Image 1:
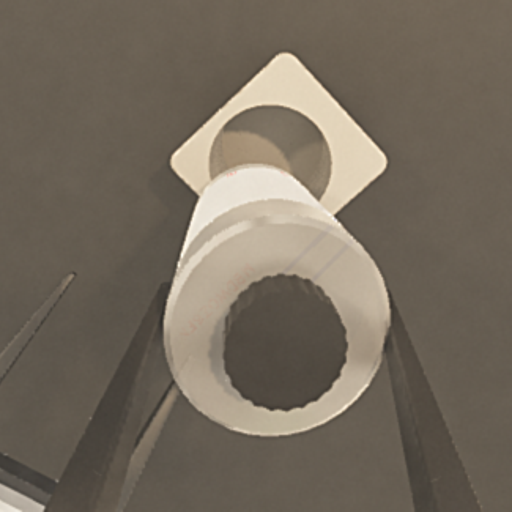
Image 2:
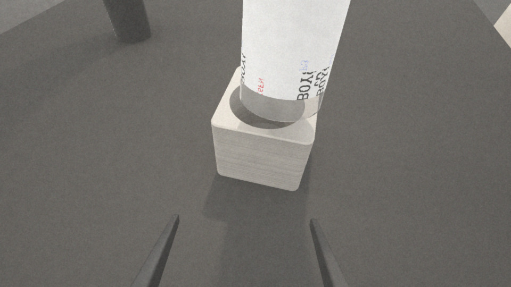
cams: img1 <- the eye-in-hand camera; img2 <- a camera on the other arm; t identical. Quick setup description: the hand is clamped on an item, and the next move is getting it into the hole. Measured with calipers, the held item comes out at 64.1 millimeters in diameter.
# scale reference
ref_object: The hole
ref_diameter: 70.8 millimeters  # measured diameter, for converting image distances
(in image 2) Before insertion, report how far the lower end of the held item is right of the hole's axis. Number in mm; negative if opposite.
11

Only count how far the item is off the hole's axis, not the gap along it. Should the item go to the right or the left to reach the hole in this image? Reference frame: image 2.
The left

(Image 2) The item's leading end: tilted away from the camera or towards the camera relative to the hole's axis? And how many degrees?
9 deg towards

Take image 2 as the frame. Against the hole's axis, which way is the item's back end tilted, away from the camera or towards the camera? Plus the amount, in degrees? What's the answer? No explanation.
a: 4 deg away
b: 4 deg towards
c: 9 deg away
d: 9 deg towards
c

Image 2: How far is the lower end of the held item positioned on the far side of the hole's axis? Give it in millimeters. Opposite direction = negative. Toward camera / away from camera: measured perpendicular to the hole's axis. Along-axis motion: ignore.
-24

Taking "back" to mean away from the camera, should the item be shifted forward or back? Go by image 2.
back
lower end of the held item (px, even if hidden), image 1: (254, 222)
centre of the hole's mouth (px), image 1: (270, 165)
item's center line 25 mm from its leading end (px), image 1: (257, 234)
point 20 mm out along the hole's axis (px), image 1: (269, 174)
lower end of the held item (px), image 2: (279, 99)
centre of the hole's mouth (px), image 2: (267, 101)
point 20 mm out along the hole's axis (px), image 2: (269, 84)
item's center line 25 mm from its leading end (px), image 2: (284, 70)
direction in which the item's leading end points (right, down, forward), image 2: [-0.08, 0.76, 0.65]
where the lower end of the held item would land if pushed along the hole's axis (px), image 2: (276, 121)
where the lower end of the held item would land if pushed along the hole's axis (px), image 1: (256, 208)

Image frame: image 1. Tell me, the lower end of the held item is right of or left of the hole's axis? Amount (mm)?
4 mm left

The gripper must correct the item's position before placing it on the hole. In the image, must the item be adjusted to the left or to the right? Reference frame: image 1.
To the right
